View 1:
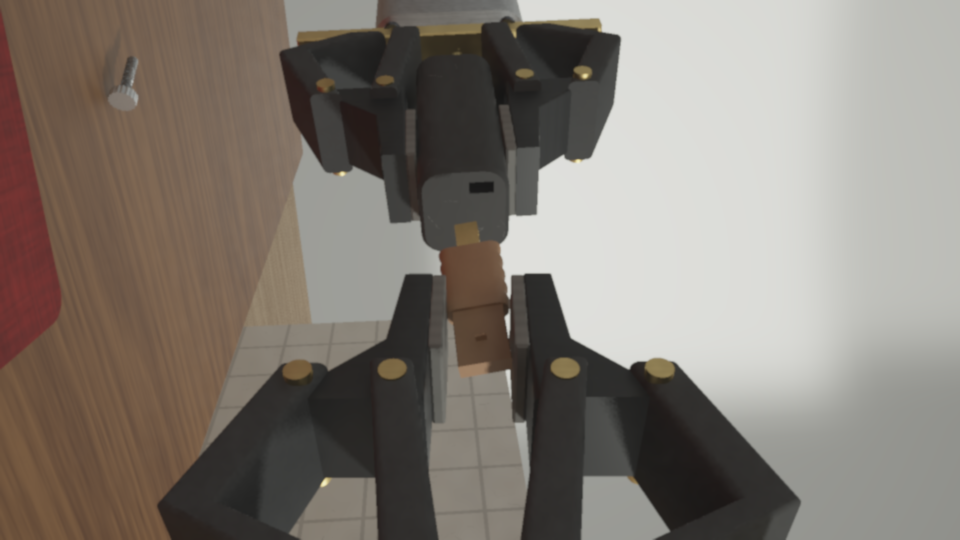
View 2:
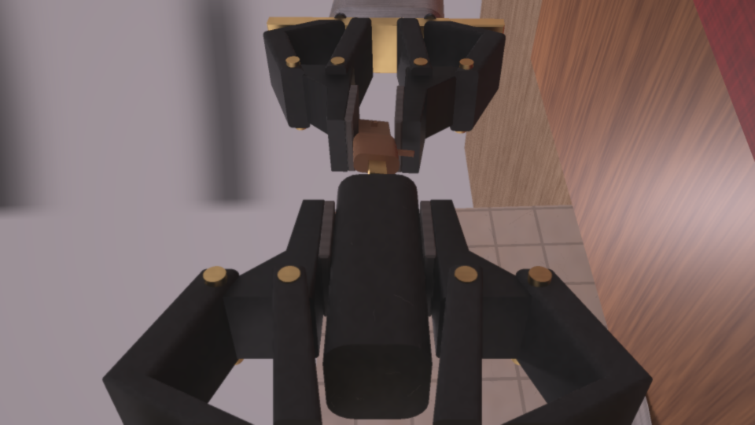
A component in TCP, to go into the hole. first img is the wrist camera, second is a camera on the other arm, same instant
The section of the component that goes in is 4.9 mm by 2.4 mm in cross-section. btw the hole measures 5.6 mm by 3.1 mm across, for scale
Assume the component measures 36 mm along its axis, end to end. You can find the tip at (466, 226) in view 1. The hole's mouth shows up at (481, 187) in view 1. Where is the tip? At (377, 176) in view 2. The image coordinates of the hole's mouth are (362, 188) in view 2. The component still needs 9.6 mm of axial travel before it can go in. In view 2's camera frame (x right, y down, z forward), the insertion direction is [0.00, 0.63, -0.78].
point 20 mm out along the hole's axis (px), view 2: (363, 146)
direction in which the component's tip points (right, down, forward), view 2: [0.04, 0.51, -0.86]
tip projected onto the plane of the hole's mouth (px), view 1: (463, 199)
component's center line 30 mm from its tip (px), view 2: (373, 133)
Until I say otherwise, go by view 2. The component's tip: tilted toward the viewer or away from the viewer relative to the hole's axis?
toward
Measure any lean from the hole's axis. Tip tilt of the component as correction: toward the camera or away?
As correction, the tip should be tilted 8° away from the camera.
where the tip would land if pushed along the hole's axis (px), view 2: (377, 198)
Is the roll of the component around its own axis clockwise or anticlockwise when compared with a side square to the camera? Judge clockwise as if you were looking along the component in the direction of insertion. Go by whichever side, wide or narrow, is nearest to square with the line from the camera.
anticlockwise
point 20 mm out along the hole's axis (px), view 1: (488, 245)
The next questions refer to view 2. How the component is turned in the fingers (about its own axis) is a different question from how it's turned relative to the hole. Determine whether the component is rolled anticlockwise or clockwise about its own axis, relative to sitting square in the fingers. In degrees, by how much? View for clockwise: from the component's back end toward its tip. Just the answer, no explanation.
anticlockwise, 7°
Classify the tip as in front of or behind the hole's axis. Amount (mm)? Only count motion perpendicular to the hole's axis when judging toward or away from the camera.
behind, 3.1 mm
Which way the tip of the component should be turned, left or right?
It should be turned to the left.
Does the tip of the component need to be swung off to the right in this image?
No.
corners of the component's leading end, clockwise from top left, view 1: (454, 224), (476, 220), (477, 228), (455, 232)
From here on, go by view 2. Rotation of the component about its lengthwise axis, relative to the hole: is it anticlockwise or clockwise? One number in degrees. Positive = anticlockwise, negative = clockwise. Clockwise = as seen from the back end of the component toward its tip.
7
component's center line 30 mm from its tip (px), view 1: (482, 340)
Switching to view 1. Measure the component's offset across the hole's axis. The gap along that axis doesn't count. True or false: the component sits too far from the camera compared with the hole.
True
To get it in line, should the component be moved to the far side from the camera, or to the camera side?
To the camera side, 2.9 mm.
